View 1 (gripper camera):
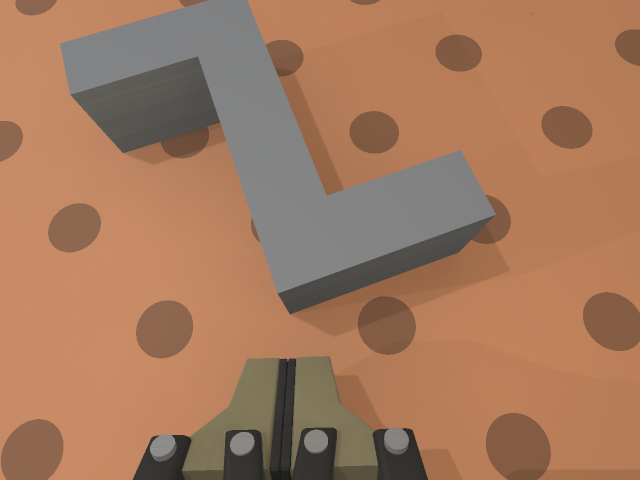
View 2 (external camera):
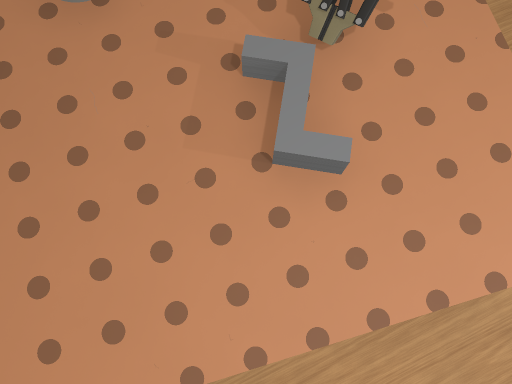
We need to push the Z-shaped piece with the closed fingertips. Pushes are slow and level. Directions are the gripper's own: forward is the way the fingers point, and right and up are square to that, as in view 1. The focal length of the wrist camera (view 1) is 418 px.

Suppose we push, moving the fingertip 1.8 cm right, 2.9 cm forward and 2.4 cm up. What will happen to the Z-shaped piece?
It slides, and turns counterclockwise by about 15° (seen from above).
